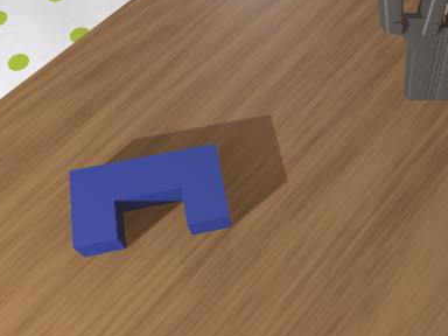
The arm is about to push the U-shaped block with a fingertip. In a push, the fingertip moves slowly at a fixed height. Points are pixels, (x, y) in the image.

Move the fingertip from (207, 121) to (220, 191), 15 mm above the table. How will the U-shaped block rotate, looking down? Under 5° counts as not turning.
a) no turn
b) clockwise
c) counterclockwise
b
